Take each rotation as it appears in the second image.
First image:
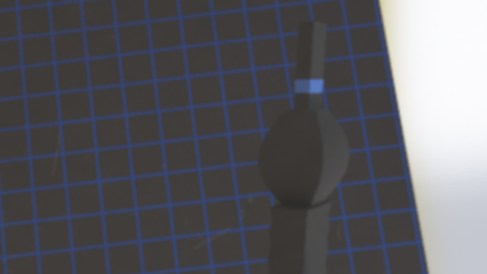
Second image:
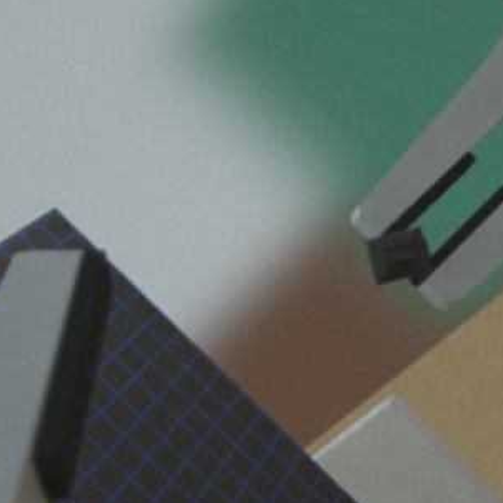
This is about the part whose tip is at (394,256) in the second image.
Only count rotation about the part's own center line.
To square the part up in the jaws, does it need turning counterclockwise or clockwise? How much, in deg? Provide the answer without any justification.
Counterclockwise, 31°

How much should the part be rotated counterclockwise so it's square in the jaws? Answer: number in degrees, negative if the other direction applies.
31
